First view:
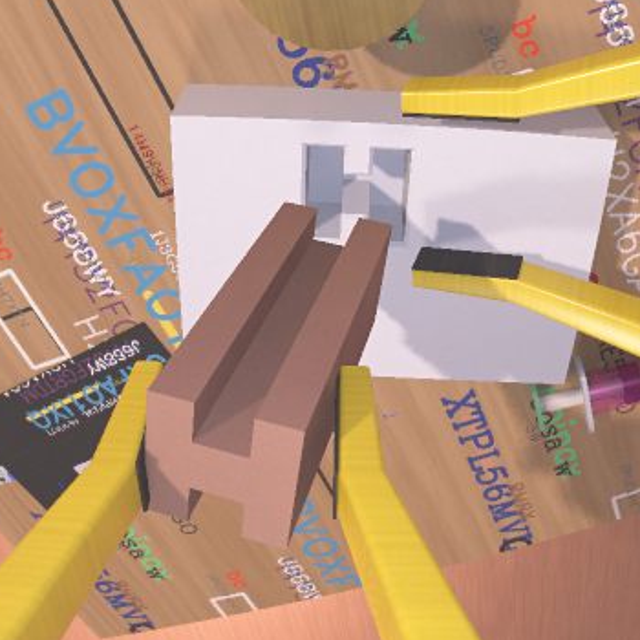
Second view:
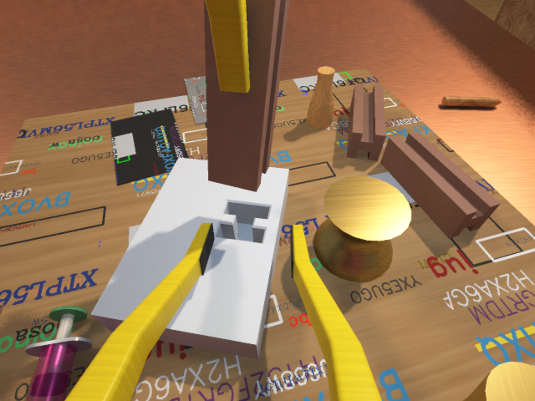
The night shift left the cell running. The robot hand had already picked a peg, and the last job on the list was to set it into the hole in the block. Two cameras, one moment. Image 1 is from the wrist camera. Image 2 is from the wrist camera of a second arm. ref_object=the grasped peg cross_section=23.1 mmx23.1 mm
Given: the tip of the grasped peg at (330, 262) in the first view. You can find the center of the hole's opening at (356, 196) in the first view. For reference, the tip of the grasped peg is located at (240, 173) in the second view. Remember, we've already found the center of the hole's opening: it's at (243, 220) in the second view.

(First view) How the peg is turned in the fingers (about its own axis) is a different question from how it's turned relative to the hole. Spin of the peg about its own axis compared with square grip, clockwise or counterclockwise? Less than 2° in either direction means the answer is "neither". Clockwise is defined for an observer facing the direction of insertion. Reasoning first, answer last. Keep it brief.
Across its tip, its midline runs from (278, 250) to (383, 274)
Square in the fingers, that would run from (278, 256) to (384, 267)
So it's rolled about 7° clockwise
=> clockwise

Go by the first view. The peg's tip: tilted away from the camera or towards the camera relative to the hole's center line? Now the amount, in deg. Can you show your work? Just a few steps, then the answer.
Tip at (330, 262)
50 mm back along its center line: (263, 389)
If it were straight, that would be at (320, 416)
The difference has a component of 20.6 px towards the camera
At about 4.57 px/mm, that's 20.6 / 4.57 = 4.5 mm
Its back end leans asin(4.5 / 50) = 5° that way, so its tip points away from the camera
=> away, 5°

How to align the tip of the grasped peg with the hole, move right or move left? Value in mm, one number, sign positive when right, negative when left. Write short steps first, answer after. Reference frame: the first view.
Tip at (330, 262), hole at (356, 196)
Gap along the axis ≈ 30.3 mm
Pushed straight in, it lands at (334, 197)
Its miss has a component of 21.7 px left
Scale that way ≈ 4.13 px/mm
Offset = 21.7 / 4.13 = 5.3 mm
=> +5.3

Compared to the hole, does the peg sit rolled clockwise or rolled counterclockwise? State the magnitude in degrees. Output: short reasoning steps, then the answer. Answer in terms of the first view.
Across its tip, its midline runs from (278, 250) to (383, 274)
Matched to the hole, that would run from (278, 254) to (384, 269)
So it's rolled about 5° clockwise
=> clockwise, 5°
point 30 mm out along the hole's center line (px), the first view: (355, 260)
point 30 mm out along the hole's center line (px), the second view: (238, 181)
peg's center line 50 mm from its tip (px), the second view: (246, 64)
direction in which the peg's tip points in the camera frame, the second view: [-0.10, 0.78, 0.62]
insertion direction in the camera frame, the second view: [0.02, 0.66, 0.75]
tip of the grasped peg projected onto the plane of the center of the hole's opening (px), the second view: (244, 212)
